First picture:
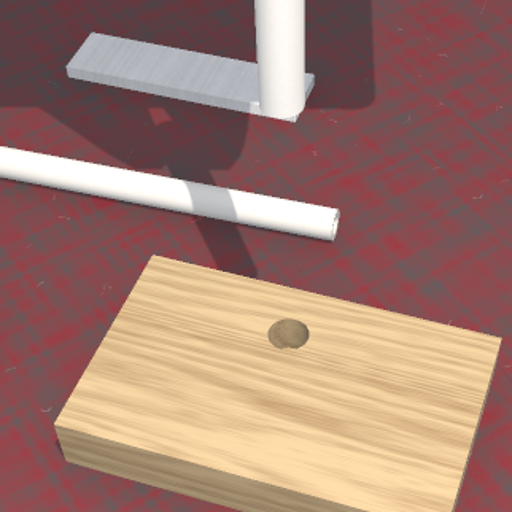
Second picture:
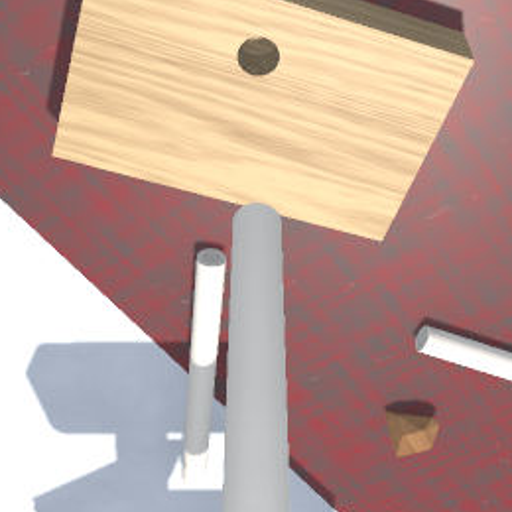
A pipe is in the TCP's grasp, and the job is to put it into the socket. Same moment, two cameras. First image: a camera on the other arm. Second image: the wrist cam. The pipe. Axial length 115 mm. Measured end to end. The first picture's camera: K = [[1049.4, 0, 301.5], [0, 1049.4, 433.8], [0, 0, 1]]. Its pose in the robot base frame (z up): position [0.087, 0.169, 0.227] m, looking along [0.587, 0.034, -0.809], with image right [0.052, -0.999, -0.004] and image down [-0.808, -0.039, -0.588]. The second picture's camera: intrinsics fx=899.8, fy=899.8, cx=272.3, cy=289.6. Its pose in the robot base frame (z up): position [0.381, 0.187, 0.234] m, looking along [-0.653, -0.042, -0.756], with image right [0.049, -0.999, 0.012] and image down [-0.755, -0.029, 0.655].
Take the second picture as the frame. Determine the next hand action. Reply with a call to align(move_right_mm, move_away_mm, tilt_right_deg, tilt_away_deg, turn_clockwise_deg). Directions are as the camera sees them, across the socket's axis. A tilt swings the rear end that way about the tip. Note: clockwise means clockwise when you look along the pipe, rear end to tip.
align(0.3, 0.3, 0, 0, 0)
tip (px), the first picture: (282, 103)
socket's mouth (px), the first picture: (288, 334)
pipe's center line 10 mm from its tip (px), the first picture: (281, 62)
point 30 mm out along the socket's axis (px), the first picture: (286, 252)
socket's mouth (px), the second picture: (258, 56)
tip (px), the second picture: (256, 222)
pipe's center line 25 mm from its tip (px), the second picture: (256, 306)
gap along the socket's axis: 73 mm
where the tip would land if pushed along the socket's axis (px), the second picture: (257, 55)
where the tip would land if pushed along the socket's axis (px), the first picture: (287, 333)
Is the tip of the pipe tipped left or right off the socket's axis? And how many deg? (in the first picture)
0 degrees
